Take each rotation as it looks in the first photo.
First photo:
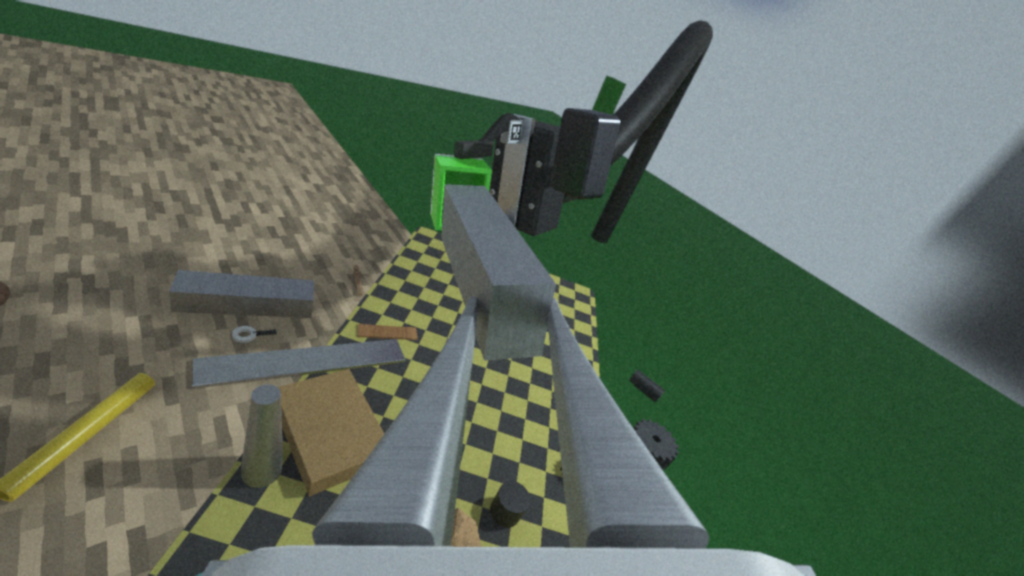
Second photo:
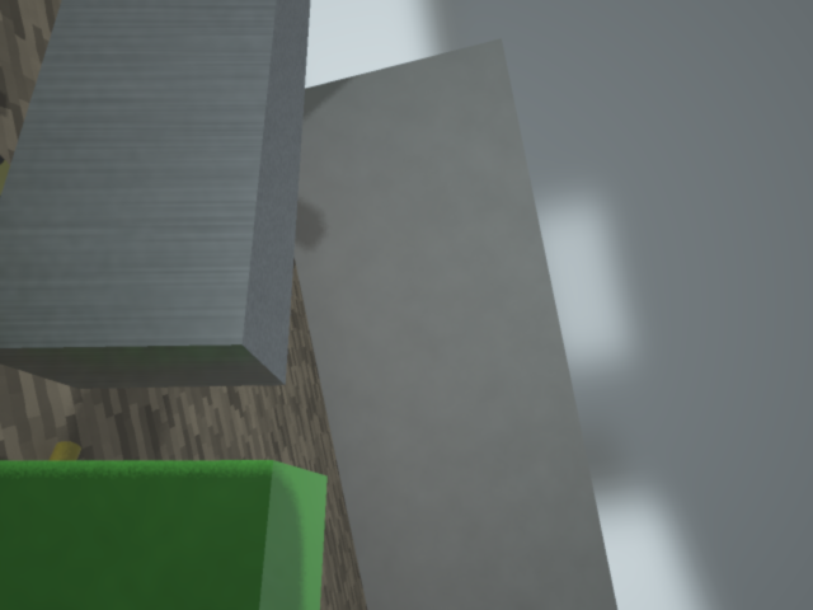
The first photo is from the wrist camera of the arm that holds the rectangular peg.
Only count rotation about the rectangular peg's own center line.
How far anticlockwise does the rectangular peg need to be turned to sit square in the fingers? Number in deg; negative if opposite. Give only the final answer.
+7.1

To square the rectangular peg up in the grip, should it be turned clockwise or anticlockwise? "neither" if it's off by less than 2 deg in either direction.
anticlockwise

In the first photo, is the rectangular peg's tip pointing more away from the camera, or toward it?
away
